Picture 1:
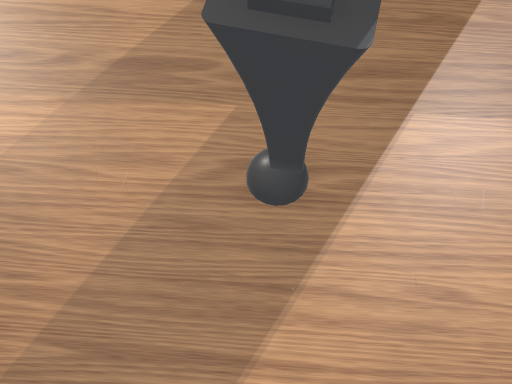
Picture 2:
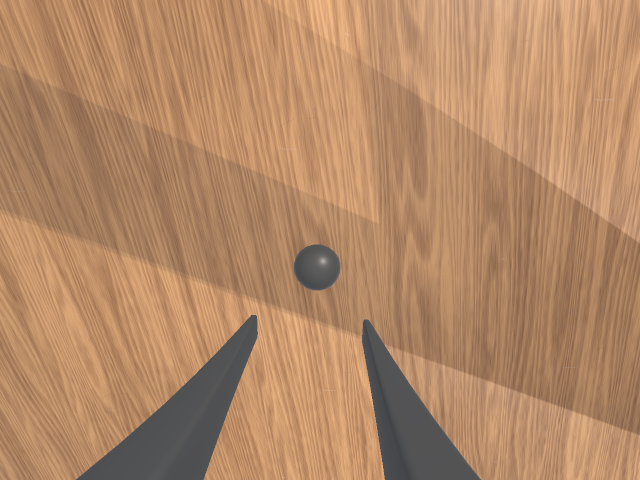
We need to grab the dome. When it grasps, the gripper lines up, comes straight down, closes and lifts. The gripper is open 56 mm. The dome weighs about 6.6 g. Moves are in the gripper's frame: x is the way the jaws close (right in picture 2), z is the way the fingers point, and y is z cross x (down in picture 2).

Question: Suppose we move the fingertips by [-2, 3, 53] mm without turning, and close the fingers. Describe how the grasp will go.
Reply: It slips out of the fingers as they lift.

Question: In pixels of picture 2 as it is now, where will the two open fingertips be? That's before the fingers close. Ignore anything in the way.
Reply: [273, 287] and [351, 290]

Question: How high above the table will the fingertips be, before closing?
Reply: 11 mm

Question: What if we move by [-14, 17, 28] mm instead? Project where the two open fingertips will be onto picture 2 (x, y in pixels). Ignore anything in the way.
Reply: [247, 322] and [334, 326]

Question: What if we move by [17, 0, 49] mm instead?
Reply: [299, 286] and [379, 289]

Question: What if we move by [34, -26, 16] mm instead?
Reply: [323, 270] and [423, 274]

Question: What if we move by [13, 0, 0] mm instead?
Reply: [281, 326] and [386, 330]

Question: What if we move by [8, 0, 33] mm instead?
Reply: [282, 296] and [368, 300]

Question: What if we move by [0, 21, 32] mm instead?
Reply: [270, 325] and [354, 328]

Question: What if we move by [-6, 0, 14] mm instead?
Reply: [253, 310] and [348, 314]
